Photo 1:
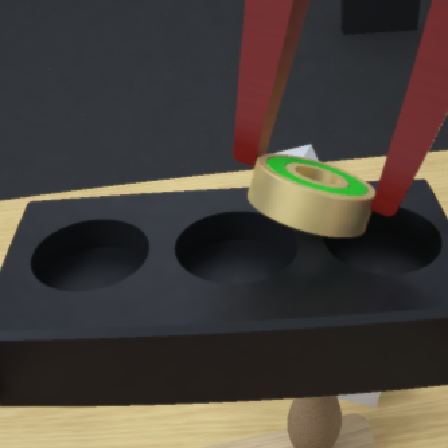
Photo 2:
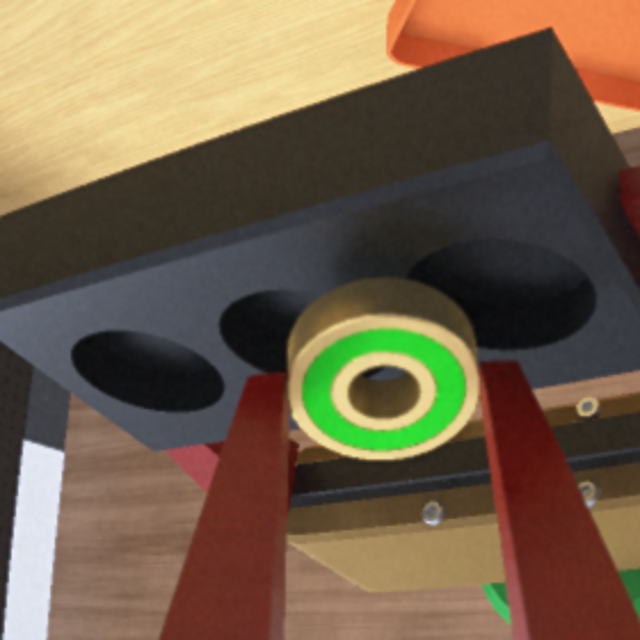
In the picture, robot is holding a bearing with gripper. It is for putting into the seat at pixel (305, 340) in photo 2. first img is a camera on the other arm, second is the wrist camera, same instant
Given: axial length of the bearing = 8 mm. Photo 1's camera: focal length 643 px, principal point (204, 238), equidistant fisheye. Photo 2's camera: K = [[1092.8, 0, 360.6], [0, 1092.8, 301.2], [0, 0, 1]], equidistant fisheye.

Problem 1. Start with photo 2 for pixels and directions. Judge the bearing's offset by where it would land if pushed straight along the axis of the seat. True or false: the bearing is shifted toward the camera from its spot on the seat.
True
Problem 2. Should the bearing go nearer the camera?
No
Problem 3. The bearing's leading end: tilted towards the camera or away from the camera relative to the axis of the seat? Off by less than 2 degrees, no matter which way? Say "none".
Away
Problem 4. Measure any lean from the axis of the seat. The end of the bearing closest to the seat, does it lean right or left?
It leans left.
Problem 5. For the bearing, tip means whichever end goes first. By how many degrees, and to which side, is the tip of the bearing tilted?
6° to the left
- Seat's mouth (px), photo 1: (236, 244)
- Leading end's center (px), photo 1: (306, 210)
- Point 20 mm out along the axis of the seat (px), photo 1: (232, 161)
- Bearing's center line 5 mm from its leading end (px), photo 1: (313, 188)
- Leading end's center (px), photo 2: (381, 353)
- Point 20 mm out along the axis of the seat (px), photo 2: (283, 461)
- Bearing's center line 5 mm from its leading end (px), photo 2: (383, 377)
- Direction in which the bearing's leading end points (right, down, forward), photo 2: [-0.02, -0.60, 0.80]
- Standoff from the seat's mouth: 0.6 cm
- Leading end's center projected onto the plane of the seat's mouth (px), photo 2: (387, 314)
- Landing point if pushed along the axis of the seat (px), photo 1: (306, 235)
